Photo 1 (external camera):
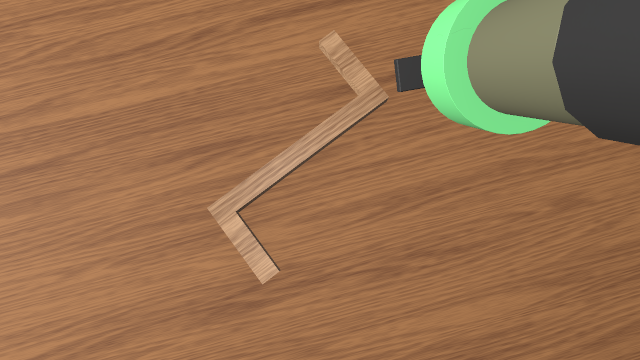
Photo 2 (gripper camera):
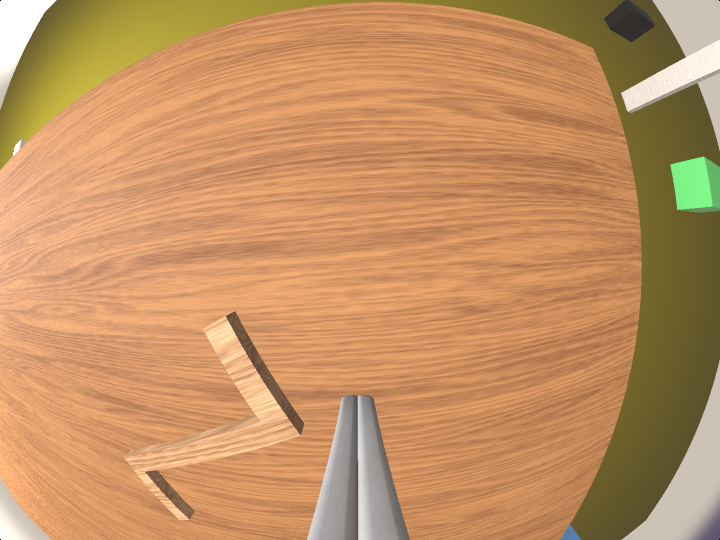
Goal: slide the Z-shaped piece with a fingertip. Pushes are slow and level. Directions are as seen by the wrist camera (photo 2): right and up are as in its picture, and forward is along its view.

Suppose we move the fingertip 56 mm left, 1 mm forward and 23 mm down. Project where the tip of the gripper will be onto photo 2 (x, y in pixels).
(246, 430)

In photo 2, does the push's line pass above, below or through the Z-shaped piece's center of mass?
Through it

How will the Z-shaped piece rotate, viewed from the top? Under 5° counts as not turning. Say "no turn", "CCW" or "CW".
no turn

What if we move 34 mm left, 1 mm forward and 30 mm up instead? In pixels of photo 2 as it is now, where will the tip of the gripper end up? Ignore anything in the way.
(280, 332)

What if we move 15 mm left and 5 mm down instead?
(324, 407)
